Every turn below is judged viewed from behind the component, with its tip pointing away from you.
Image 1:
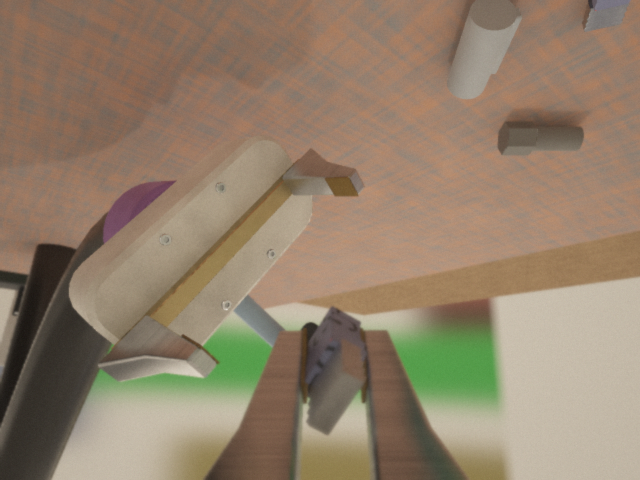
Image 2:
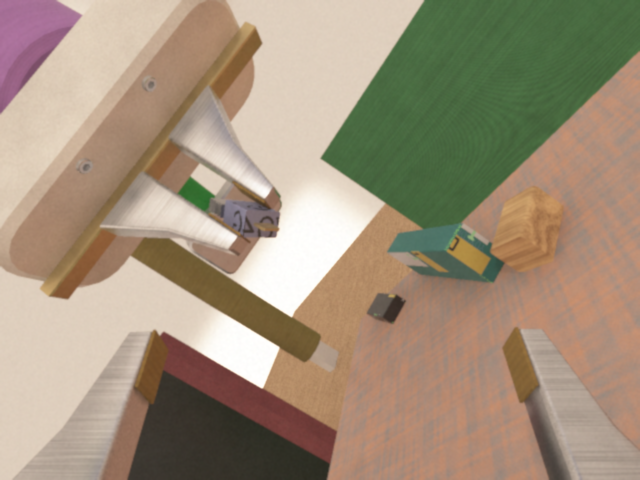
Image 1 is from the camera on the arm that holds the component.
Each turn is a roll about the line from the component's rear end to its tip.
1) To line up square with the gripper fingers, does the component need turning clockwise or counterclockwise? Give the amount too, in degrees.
counterclockwise, 31.2 deg
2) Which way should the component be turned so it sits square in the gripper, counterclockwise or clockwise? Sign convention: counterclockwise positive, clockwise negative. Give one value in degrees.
+31.2
